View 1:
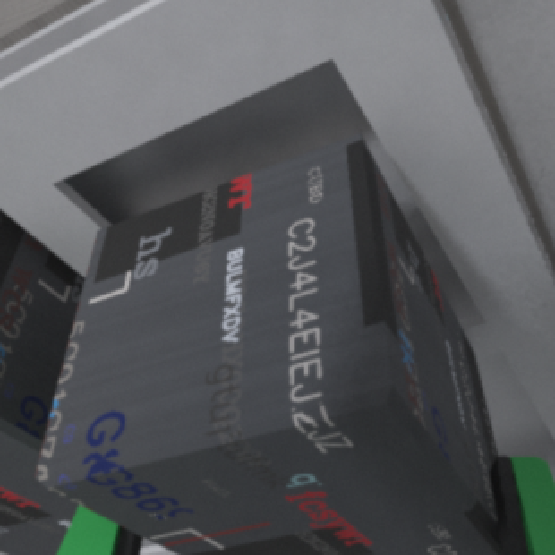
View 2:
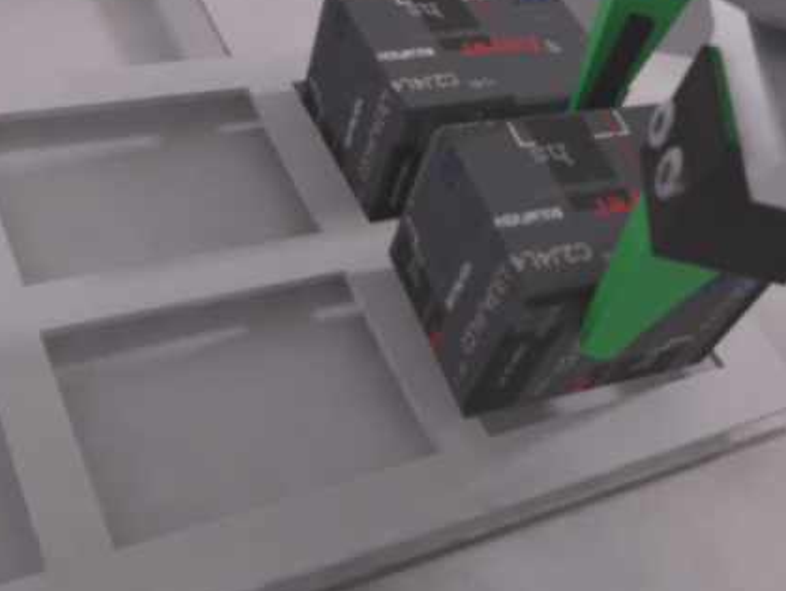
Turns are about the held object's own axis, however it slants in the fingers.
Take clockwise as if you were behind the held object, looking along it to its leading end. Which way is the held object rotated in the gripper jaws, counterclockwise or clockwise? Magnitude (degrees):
Counterclockwise, 26°
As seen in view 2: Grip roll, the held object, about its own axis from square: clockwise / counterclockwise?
Counterclockwise
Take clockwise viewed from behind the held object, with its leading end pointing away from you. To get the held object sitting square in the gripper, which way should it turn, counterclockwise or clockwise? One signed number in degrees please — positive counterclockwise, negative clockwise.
-26
